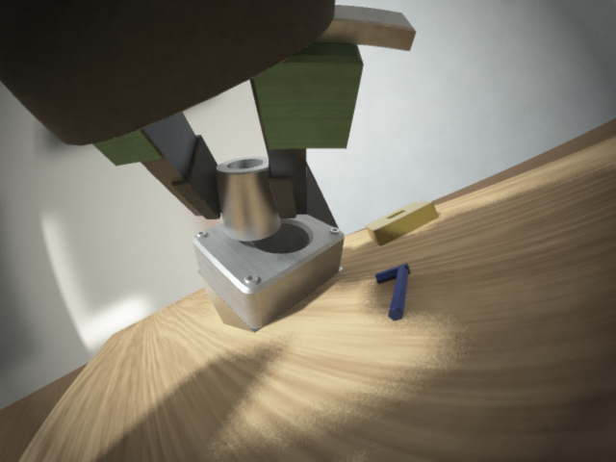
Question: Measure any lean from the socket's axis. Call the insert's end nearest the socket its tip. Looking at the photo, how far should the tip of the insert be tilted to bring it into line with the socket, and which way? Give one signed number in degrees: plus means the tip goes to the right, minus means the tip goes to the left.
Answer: -3°
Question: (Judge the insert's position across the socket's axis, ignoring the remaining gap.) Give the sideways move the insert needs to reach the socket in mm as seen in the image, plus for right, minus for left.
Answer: +14.0 mm
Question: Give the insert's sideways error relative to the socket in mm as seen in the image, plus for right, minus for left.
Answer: -14.0 mm
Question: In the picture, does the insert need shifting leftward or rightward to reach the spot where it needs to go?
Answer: It needs shifting rightward.
